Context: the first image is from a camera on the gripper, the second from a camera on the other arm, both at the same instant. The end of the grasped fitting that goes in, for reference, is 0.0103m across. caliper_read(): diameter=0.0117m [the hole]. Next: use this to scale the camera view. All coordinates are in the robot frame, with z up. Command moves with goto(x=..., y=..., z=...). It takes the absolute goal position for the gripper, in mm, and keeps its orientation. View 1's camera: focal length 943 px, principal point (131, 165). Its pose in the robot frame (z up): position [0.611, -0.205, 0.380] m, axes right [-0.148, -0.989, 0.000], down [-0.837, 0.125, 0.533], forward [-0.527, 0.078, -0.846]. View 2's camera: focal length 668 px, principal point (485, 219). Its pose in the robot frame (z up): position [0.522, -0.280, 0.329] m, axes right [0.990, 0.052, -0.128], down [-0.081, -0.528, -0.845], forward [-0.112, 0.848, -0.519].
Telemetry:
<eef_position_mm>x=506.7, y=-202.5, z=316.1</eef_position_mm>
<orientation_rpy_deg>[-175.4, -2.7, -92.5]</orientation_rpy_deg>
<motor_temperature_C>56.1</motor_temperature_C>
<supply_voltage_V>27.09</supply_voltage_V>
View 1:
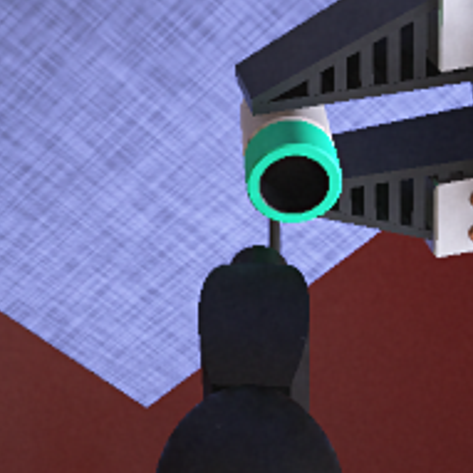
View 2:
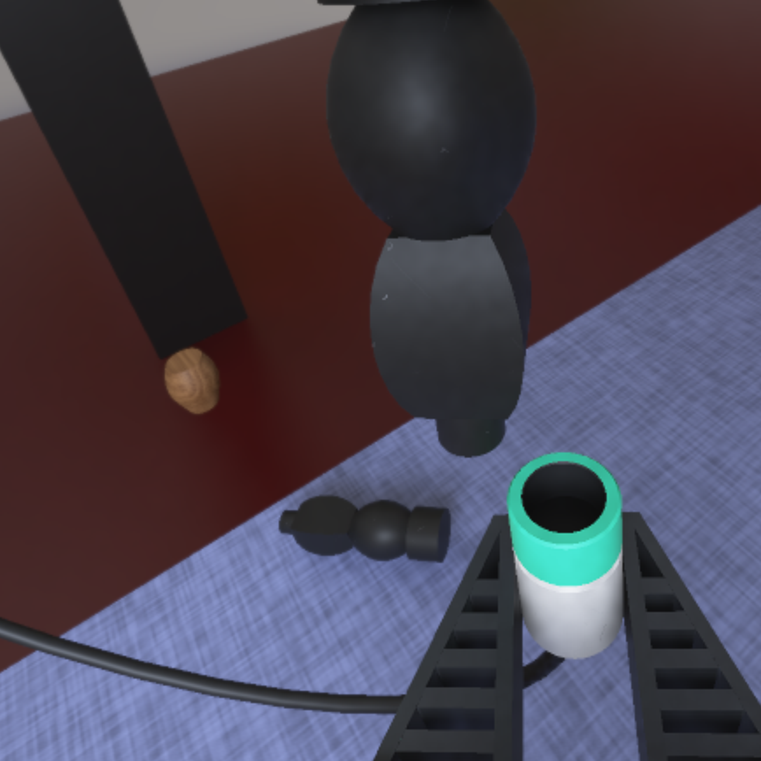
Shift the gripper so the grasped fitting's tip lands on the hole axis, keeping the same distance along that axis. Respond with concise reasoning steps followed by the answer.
Now at x=506.7, y=-202.5, z=316.1
Move by x=13.1, y=-7.3, z=0.1
x: 506.7 + 13.1 = 519.8
y: -202.5 - 7.3 = -209.8
z: 316.1 + 0.1 = 316.2
=> goto(x=519.8, y=-209.8, z=316.2)

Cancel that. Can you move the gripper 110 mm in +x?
goto(x=616.7, y=-202.5, z=316.1)
